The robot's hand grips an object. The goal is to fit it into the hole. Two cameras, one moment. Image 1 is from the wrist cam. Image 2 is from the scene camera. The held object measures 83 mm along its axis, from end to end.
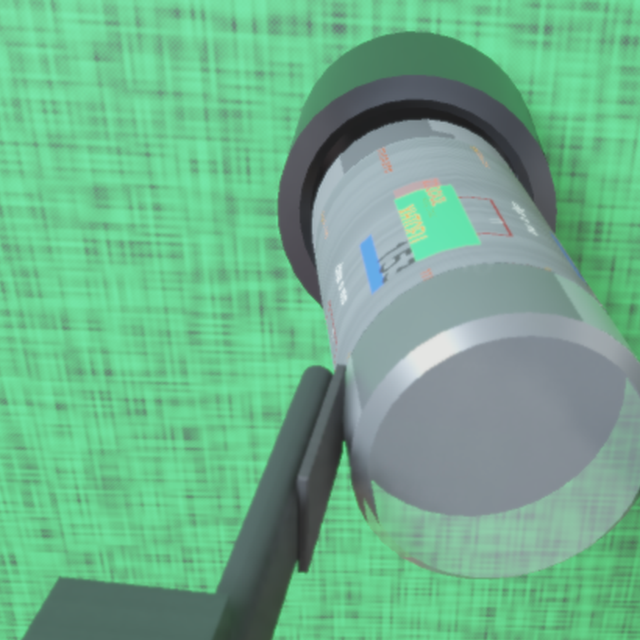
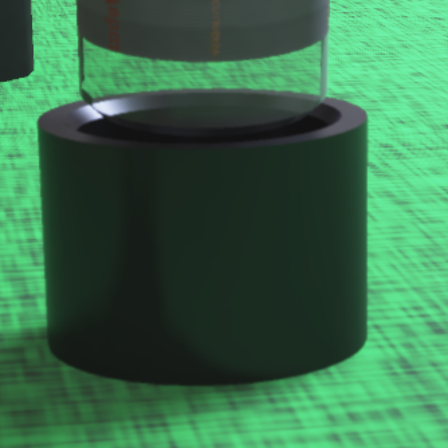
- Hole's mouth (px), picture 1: (418, 220)
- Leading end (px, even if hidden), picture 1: (418, 223)
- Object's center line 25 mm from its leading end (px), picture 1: (438, 277)
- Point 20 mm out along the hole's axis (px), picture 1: (419, 260)
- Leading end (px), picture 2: (203, 100)
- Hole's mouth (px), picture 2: (202, 116)
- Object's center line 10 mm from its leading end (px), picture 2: (203, 40)
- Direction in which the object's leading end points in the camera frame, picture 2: [-0.01, 0.90, 0.43]
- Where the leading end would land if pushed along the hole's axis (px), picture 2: (204, 116)
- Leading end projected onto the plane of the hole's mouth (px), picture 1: (418, 219)
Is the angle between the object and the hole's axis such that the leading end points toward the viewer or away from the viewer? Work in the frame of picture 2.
Away
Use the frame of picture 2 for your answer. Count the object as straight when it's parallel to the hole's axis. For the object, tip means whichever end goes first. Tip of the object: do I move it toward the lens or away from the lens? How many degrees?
Toward the lens, 7.7°
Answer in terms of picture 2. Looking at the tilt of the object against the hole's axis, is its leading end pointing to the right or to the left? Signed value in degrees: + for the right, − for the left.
-1.0
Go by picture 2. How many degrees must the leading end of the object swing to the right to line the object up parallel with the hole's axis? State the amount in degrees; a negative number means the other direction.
+1.0
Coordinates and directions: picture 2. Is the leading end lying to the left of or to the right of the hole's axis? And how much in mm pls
0.2 mm right
